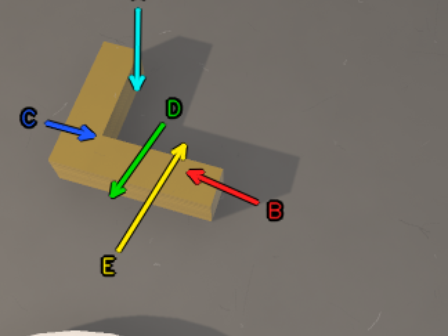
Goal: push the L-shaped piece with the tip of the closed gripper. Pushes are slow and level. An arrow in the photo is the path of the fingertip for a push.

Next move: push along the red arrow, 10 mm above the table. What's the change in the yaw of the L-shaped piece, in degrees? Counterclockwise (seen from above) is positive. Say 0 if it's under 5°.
0
